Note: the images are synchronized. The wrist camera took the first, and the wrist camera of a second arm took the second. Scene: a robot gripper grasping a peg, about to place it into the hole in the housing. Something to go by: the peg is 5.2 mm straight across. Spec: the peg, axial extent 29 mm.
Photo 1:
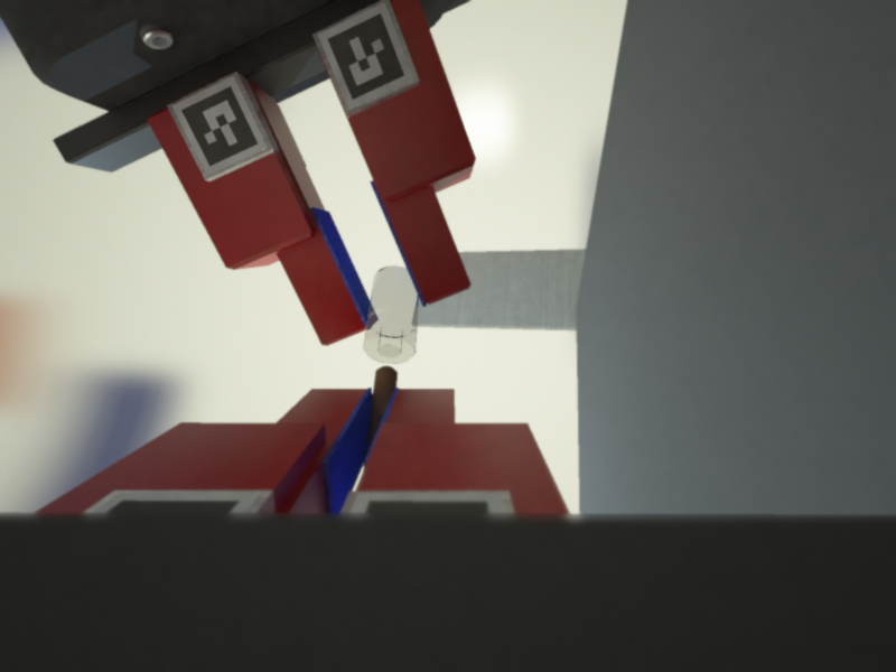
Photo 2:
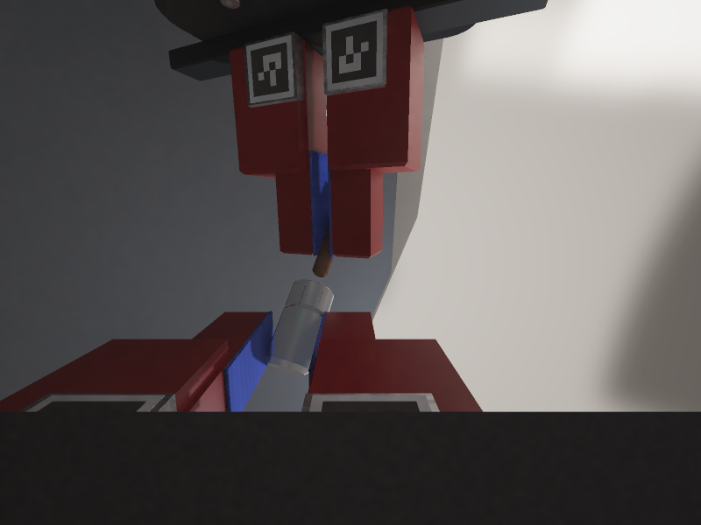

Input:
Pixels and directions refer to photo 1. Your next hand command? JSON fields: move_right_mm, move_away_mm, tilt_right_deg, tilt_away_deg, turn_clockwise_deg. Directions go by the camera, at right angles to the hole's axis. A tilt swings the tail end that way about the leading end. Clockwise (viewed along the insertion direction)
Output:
{"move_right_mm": 0.1, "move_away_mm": 0.0, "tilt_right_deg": 0, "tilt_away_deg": 0, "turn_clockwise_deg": 0}
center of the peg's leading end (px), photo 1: [387, 369]
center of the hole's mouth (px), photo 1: [389, 351]
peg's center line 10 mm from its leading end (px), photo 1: [382, 408]
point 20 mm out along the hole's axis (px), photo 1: [381, 430]
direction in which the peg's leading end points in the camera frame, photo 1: [0.00, -0.82, 0.57]
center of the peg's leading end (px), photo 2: [319, 274]
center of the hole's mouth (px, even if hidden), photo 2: [314, 289]
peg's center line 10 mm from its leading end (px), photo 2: [328, 248]
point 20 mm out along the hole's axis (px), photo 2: [332, 236]
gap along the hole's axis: 5.0 mm
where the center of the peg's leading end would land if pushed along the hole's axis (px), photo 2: [314, 289]
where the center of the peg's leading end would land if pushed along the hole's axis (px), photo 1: [389, 351]
